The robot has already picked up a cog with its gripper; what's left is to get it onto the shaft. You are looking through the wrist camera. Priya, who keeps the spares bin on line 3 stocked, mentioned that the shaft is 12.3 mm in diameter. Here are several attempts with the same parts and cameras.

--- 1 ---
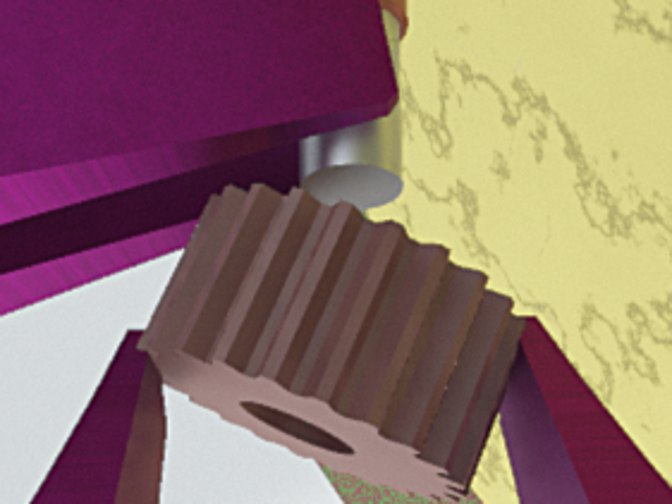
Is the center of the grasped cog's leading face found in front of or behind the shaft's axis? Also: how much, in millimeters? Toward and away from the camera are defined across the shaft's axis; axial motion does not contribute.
6.0 mm behind
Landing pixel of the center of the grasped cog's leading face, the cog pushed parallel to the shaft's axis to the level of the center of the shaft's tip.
(362, 210)
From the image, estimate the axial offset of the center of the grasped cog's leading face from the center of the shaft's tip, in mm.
8.9

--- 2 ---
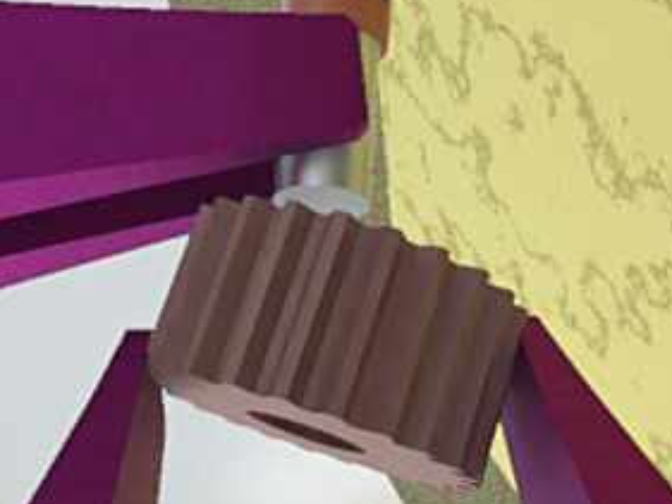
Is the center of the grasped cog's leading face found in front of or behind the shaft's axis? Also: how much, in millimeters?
4.2 mm in front
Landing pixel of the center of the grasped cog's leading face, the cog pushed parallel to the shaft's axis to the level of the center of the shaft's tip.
(364, 194)
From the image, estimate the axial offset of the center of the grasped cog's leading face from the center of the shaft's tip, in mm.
10.2

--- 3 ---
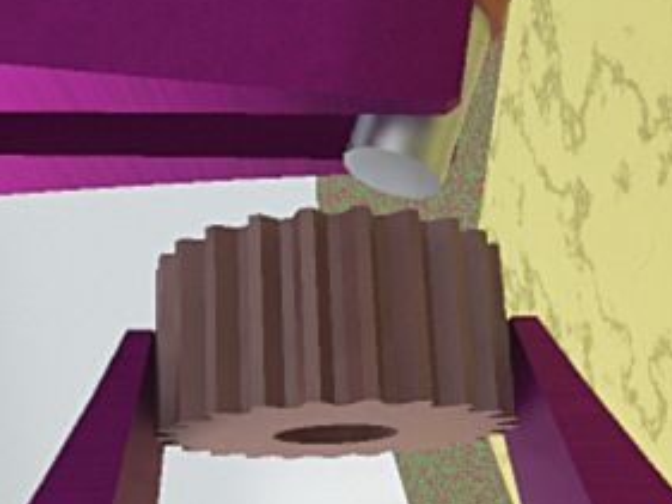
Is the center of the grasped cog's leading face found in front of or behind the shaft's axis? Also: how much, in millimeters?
3.9 mm behind
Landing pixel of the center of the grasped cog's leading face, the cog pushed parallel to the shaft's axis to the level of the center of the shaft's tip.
(360, 176)
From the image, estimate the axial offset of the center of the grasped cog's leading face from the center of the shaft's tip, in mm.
12.8

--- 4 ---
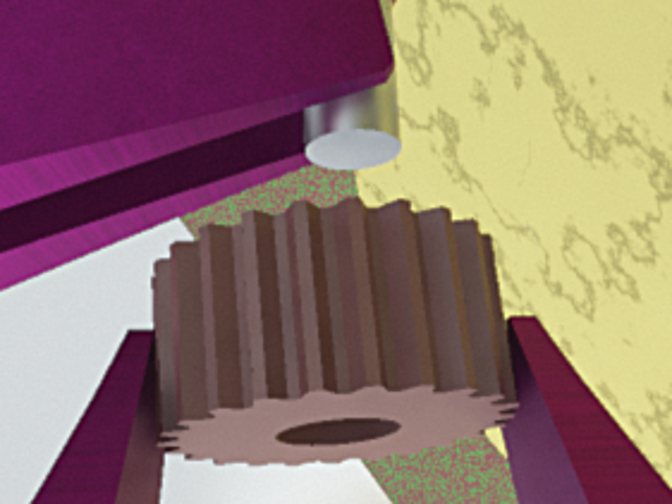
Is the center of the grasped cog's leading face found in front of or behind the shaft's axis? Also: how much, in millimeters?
2.5 mm in front
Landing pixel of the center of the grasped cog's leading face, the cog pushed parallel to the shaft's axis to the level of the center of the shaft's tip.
(317, 144)
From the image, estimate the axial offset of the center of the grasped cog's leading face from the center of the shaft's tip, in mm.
16.6

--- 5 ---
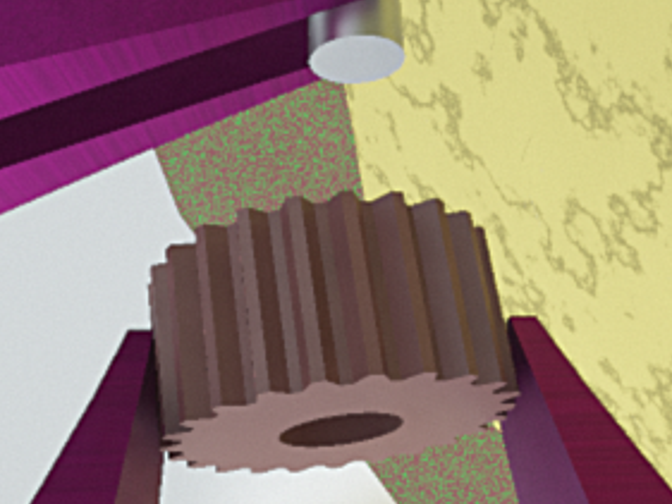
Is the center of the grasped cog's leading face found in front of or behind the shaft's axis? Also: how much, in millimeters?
0.2 mm behind
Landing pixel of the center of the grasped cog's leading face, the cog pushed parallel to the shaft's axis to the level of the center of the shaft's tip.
(309, 63)
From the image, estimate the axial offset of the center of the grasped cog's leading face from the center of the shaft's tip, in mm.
28.2

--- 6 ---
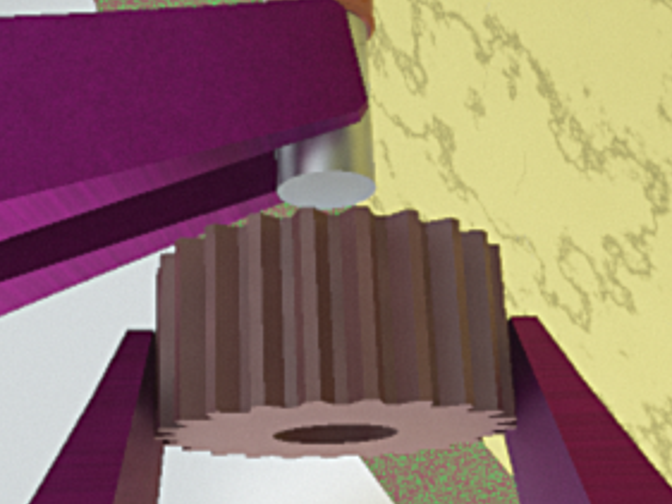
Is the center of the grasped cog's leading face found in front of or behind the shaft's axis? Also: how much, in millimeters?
0.8 mm in front
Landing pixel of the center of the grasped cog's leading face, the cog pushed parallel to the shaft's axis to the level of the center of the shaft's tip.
(325, 188)
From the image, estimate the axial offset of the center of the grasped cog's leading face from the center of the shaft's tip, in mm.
10.5

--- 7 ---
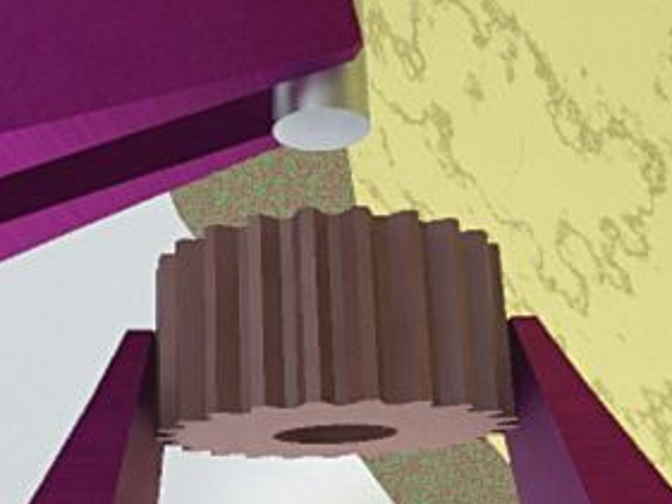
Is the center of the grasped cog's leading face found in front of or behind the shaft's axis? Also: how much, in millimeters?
0.0 mm
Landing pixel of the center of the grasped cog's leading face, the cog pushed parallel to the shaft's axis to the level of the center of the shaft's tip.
(322, 130)
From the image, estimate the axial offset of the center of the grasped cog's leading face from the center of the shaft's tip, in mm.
18.4

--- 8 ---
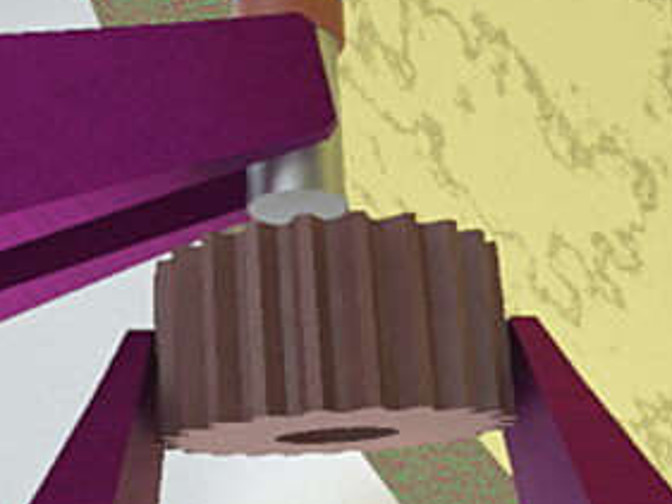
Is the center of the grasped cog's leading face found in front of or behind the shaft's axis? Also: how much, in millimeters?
1.1 mm in front
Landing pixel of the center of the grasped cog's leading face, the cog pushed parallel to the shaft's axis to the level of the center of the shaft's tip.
(322, 203)
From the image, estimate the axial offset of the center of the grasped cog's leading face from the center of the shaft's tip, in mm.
8.4
